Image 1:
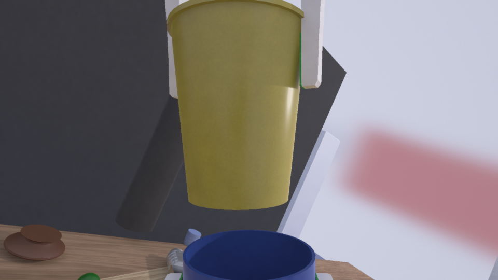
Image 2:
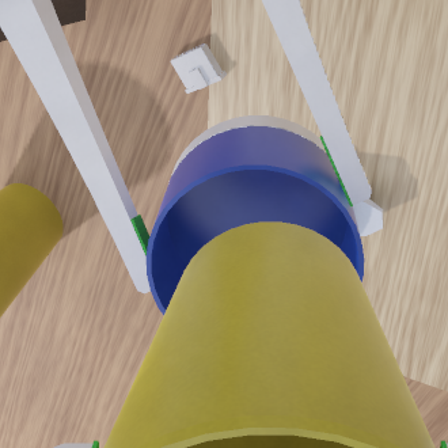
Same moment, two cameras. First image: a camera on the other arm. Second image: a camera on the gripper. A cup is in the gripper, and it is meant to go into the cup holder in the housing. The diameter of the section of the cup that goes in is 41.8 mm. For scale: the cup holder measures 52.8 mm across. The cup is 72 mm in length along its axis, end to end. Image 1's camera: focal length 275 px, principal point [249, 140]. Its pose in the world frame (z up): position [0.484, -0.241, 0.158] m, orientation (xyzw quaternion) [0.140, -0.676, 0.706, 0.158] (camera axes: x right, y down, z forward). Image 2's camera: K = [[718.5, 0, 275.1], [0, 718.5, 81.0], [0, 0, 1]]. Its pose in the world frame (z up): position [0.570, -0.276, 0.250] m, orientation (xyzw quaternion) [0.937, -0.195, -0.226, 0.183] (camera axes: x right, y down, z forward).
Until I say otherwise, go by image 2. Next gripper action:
It's lined up and straight, so slide it straight in.
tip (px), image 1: [238, 198]
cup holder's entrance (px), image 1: [249, 250]
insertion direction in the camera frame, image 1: [0.00, 1.00, -0.01]
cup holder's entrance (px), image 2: [255, 266]
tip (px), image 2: [270, 307]
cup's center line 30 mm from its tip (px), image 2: [269, 399]
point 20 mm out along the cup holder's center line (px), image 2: [253, 311]
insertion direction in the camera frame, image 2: [0.00, -0.26, 0.97]
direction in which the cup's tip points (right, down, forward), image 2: [-0.01, -0.26, 0.97]
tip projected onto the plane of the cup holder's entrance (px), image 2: [270, 258]
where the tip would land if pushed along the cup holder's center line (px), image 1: [238, 250]
